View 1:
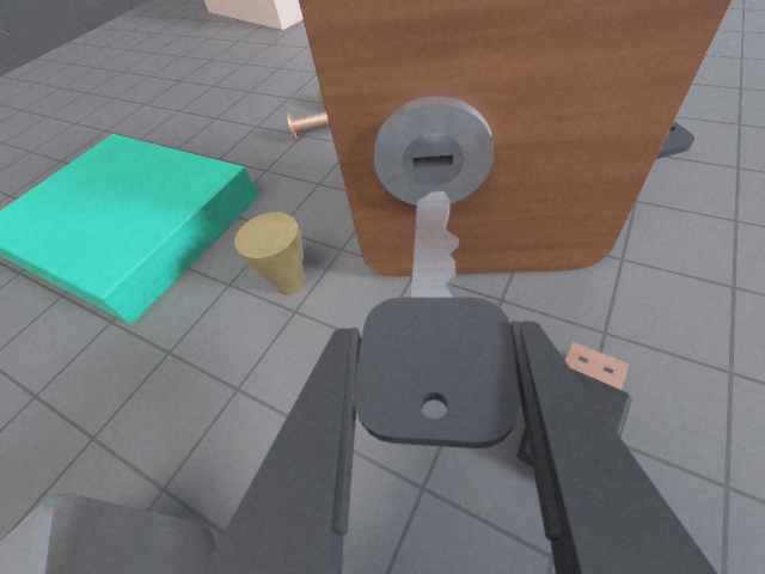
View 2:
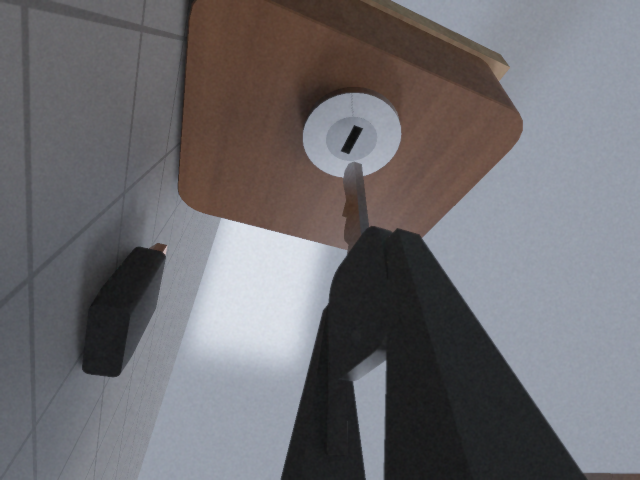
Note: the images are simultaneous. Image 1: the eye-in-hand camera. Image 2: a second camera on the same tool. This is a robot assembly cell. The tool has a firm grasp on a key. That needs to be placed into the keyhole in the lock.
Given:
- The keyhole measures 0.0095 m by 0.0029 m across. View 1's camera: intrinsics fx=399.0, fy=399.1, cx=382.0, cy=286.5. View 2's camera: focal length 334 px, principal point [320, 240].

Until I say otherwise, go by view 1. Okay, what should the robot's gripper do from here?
Tilt the key's back end 2.2° to the right, pivoting on its tip. Move the key 1 mm to the left. Then slide it straight in.
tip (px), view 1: [438, 195]
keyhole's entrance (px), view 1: [432, 161]
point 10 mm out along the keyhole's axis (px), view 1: [433, 188]
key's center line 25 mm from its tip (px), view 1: [436, 285]
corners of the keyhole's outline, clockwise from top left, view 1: [412, 157], [453, 154], [453, 165], [413, 167]
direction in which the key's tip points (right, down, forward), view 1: [0.10, -0.79, 0.60]
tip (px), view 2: [350, 168]
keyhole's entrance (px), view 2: [351, 140]
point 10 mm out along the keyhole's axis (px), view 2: [352, 162]
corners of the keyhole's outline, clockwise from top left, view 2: [354, 124], [363, 128], [349, 154], [340, 151]
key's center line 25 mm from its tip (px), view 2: [355, 239]
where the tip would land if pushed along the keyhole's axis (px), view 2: [348, 142]
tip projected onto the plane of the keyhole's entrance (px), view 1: [436, 162]
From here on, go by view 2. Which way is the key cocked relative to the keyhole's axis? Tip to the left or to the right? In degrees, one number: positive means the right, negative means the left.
-1.0
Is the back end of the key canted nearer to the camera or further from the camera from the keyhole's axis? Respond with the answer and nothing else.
nearer
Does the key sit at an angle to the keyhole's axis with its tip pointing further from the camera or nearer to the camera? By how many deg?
1.9° further
